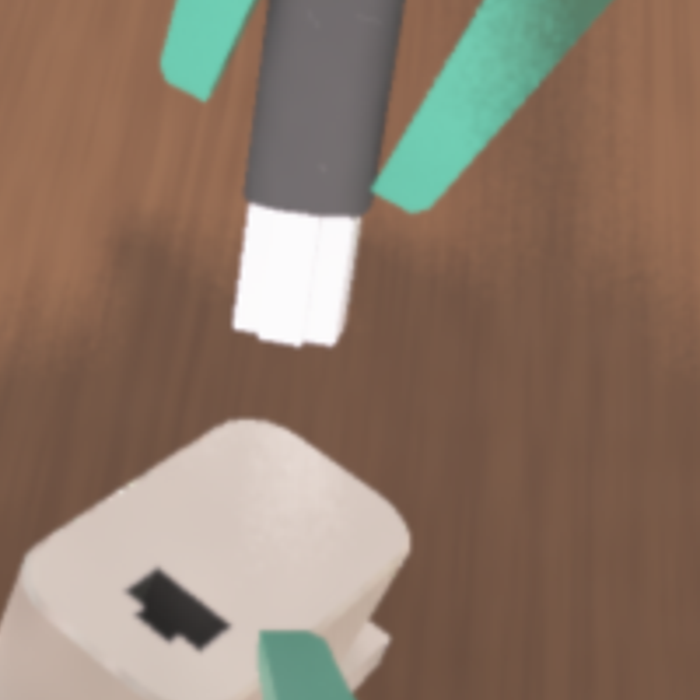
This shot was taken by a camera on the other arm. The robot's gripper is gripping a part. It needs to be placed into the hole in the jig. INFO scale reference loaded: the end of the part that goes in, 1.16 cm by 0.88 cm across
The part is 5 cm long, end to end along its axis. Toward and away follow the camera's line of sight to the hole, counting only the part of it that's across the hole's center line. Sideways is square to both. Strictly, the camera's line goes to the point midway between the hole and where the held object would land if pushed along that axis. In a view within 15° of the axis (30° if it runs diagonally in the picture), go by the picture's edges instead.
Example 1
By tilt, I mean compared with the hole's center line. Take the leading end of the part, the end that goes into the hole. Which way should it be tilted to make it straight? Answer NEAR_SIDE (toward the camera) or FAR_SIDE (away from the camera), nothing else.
FAR_SIDE
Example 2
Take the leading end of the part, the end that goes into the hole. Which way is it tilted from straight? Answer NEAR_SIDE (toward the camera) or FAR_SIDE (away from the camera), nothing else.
NEAR_SIDE
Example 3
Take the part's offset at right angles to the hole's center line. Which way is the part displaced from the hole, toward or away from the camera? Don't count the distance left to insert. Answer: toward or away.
away
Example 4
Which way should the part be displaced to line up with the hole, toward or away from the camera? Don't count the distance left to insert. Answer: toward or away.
toward
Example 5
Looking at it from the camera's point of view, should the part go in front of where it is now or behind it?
front
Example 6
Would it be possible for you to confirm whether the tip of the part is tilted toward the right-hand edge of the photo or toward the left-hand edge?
It is tilted toward the right-hand edge.
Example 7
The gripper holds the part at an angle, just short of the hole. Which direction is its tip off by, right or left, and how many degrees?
Right, 16 degrees
